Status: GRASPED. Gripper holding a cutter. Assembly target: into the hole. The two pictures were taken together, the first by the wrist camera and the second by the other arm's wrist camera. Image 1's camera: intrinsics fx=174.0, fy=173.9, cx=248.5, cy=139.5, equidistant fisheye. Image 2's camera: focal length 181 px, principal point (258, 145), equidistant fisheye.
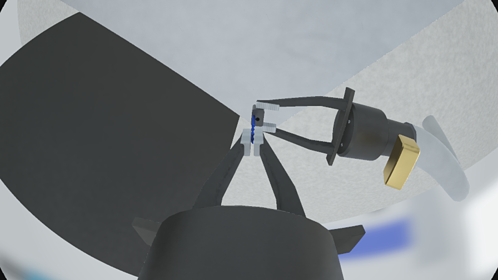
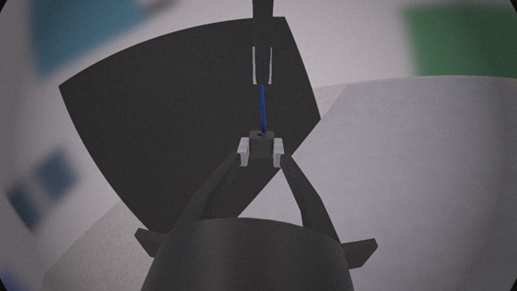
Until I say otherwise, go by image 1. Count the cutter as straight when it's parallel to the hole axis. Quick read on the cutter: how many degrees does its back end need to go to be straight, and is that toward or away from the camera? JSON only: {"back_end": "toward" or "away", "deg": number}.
{"back_end": "toward", "deg": 2.9}
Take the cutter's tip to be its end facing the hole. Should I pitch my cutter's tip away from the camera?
Yes.
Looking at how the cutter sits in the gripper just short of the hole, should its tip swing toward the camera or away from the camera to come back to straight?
Its tip should swing 2.9° away from the camera.
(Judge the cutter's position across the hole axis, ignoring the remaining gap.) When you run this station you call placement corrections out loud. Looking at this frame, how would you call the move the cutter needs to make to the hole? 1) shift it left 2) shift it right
2
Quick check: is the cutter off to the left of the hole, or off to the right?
It's off to the left.
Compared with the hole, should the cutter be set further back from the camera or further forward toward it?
Further back
